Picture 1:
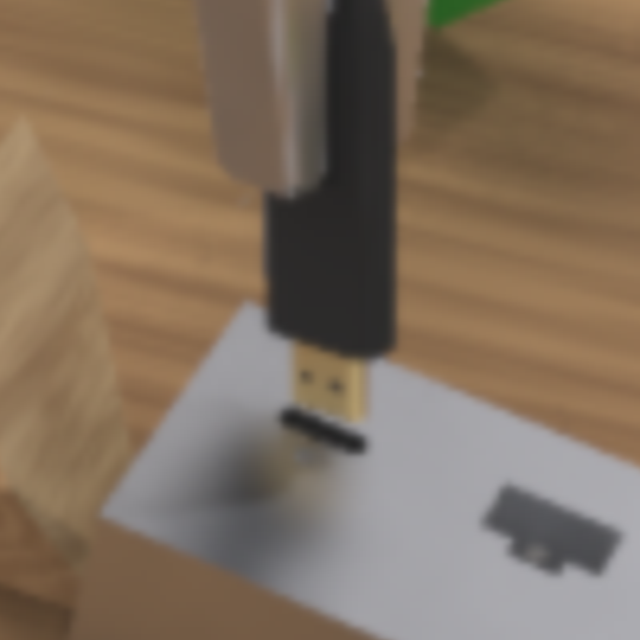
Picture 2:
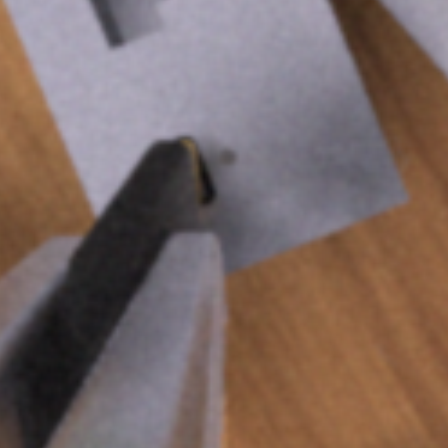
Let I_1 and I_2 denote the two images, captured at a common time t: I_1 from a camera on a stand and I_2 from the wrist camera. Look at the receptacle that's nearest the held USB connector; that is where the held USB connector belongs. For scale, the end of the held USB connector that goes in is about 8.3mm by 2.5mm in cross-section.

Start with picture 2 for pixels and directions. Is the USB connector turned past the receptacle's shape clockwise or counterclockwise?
clockwise
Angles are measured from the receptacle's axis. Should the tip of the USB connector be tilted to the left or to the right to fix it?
The tip should be tilted to the left.
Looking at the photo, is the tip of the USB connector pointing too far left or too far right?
It's pointing too far right.
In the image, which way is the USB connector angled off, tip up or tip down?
Tip up
